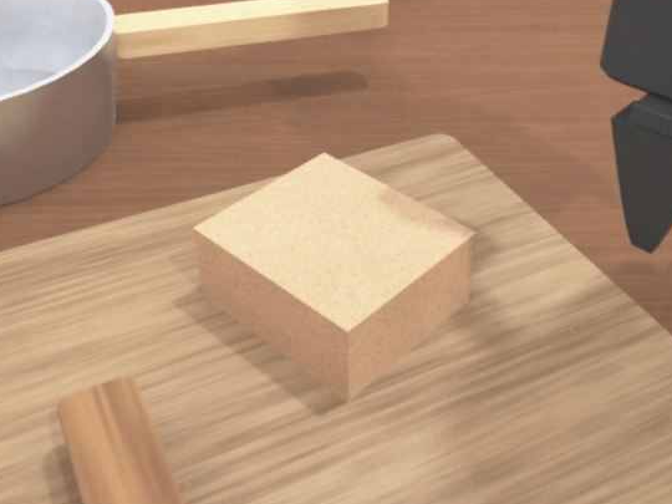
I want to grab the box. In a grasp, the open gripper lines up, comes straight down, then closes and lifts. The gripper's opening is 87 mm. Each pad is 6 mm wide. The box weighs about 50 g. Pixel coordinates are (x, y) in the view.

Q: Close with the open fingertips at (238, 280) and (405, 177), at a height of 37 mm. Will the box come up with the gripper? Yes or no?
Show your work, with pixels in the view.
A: Way in: clear.
Between the pads: nothing. They close 2 mm short of it.
Answer: No
